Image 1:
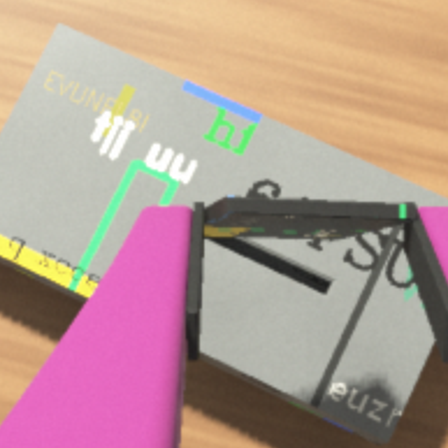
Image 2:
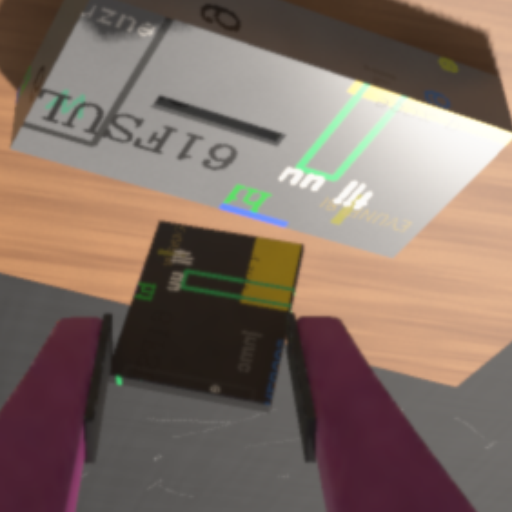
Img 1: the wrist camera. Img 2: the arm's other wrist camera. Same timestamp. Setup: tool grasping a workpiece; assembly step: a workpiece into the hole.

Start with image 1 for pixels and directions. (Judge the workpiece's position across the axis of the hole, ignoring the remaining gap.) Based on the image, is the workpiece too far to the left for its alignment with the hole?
Yes
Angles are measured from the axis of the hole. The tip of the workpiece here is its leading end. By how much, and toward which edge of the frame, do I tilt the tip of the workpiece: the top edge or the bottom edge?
7° toward the bottom edge
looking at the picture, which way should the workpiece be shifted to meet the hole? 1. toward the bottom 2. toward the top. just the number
2
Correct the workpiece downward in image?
No
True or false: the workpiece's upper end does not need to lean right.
true
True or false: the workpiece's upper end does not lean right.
false
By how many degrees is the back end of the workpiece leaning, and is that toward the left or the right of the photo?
13°, toward the right.
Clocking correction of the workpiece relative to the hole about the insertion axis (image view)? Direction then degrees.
CW 26 deg
